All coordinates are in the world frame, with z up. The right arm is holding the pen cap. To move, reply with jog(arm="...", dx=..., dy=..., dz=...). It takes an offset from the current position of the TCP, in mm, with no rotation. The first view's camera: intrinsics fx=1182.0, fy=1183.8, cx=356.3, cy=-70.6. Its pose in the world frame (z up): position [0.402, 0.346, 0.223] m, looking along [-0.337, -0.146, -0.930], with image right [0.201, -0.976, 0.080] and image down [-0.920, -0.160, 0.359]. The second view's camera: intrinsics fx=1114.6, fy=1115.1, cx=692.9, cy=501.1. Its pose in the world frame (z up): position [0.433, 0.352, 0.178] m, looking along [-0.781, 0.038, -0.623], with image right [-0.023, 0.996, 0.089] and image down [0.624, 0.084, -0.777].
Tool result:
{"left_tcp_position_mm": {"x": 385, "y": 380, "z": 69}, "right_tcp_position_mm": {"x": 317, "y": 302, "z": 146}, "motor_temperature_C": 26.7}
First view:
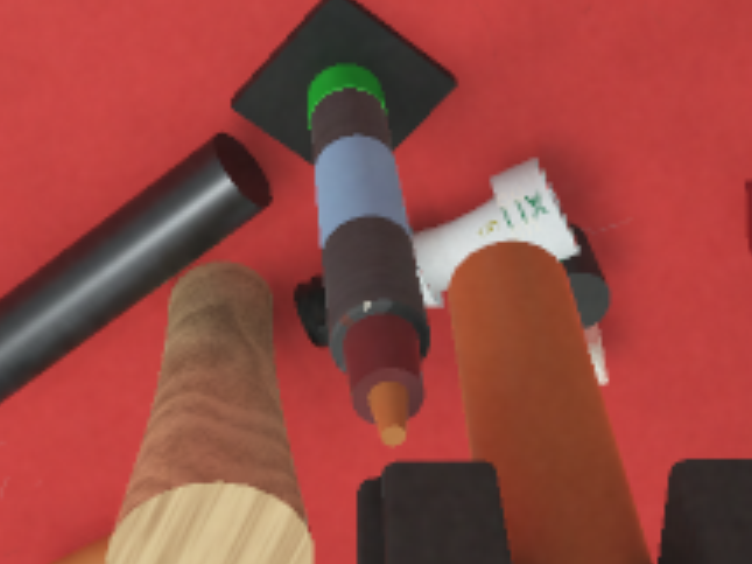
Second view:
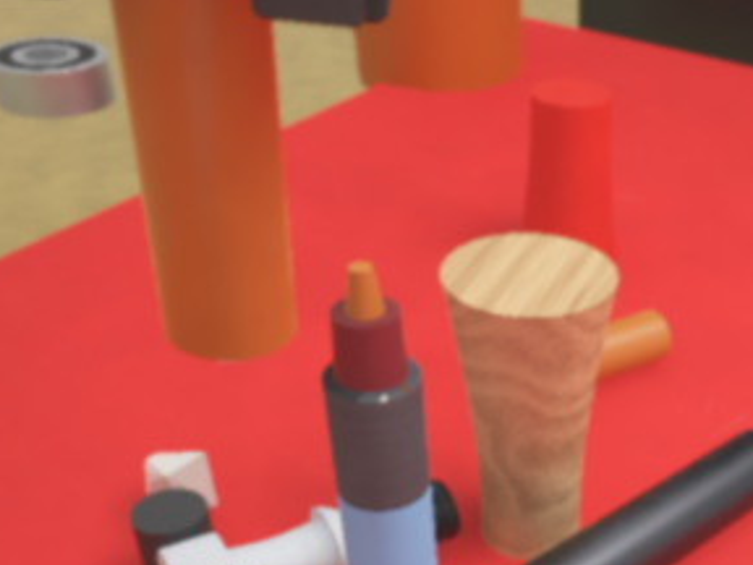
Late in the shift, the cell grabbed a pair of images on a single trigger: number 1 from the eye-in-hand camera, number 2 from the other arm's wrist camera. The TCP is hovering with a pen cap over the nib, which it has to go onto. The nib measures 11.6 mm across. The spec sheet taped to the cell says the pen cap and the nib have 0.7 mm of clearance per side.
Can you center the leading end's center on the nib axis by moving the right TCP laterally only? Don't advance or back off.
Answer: jog(arm="right", dx=-30, dy=7, dz=0)

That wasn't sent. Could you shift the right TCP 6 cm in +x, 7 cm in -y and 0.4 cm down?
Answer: jog(arm="right", dx=60, dy=-70, dz=-4)
